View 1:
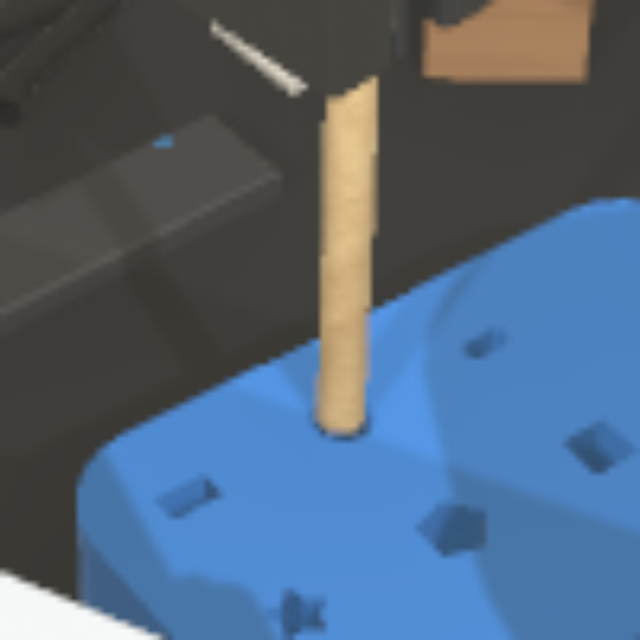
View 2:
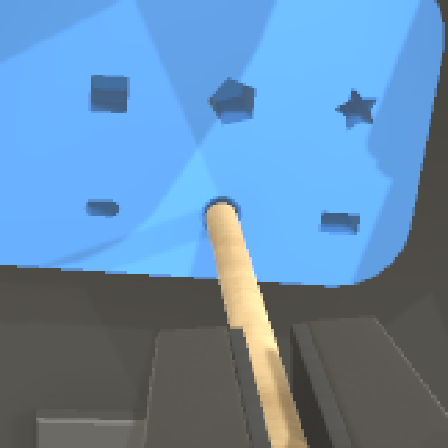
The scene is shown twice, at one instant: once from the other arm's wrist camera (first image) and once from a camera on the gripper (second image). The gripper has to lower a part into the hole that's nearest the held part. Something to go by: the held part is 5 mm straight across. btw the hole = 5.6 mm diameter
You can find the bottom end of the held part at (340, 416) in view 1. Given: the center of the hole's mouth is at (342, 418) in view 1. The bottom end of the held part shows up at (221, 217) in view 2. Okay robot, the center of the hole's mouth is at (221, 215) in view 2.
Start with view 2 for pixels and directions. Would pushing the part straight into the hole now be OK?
Yes. It's lined up and straight, so guide it straight in.
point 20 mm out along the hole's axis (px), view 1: (347, 278)
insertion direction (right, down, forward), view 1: [0.04, 0.78, 0.62]
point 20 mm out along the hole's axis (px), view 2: (233, 266)
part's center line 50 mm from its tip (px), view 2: (263, 376)
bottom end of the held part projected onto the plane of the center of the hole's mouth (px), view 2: (221, 217)
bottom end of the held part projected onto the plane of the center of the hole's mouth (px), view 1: (340, 417)
